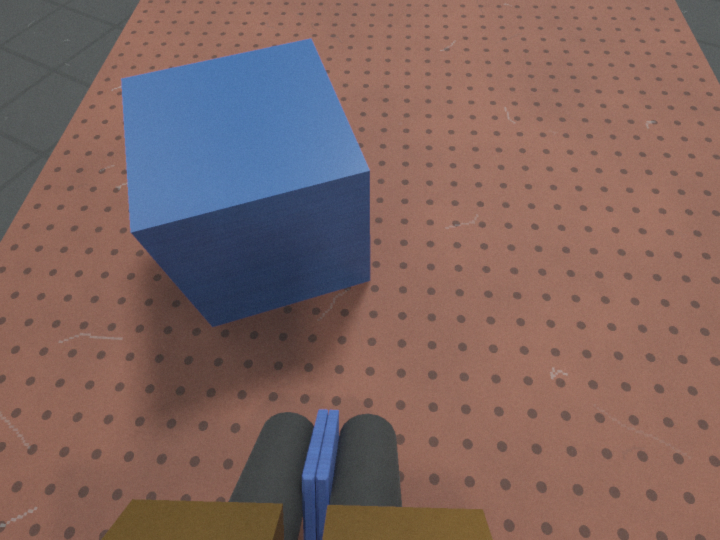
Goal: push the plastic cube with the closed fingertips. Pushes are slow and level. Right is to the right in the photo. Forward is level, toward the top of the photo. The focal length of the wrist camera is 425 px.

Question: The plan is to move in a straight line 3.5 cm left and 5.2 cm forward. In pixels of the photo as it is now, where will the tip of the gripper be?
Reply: (215, 249)

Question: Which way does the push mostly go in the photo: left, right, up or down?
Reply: up

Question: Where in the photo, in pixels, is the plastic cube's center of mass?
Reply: (259, 190)

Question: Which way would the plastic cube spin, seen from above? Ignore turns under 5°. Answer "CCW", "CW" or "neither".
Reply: CW

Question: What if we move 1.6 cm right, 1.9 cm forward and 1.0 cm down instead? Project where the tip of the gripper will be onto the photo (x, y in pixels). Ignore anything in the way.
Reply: (392, 368)

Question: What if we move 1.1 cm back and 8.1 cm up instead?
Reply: (190, 425)

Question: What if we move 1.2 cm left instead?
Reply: (277, 437)

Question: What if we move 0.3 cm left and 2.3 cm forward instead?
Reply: (321, 340)
